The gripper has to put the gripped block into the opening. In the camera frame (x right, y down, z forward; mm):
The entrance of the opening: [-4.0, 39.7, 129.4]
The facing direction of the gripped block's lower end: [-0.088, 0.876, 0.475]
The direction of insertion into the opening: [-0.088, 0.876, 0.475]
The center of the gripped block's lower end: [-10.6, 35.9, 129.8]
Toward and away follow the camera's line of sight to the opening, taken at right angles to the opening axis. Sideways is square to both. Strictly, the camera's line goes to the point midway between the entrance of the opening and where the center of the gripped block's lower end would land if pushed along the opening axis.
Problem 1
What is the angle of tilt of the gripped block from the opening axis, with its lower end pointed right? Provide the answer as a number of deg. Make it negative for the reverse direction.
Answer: 0
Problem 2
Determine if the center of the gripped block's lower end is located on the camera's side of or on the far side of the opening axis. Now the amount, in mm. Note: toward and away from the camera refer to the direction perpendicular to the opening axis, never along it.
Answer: far side, 2.1 mm
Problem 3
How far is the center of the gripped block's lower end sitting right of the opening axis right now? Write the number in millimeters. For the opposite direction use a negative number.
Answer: -6.9
